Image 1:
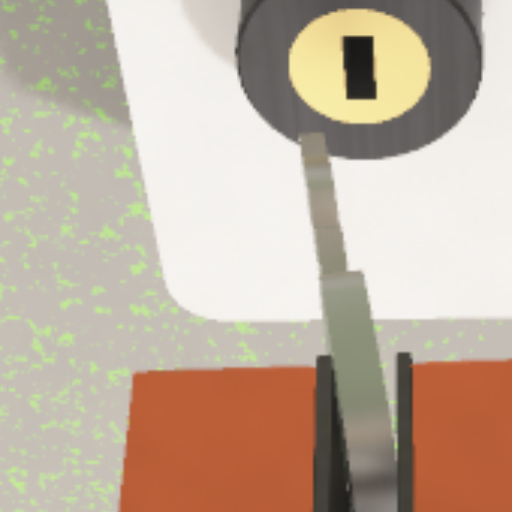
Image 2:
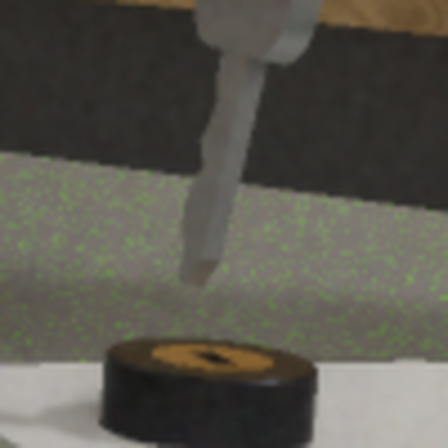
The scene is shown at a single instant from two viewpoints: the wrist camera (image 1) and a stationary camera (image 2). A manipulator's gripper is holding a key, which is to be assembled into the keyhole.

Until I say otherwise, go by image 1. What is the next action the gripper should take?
Swing the key's back end 9.2 degrees left, pivoting on its leading end. Shift the key 3.7 mm right and 2.0 mm towards the camera. Then push it straight in.
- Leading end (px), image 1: [311, 141]
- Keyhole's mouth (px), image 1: [359, 67]
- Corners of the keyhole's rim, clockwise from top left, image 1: [341, 35], [372, 35], [377, 99], [346, 99]
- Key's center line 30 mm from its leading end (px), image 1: [356, 405]
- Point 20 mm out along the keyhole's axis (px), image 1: [351, 226]
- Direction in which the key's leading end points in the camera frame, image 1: [-0.16, -0.77, 0.61]
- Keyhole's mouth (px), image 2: [212, 358]
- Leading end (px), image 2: [190, 283]
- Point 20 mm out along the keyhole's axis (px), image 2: [229, 160]
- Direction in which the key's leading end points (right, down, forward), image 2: [-0.23, 0.96, 0.13]
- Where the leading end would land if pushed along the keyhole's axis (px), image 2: [183, 361]
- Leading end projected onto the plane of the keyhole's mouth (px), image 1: [316, 82]
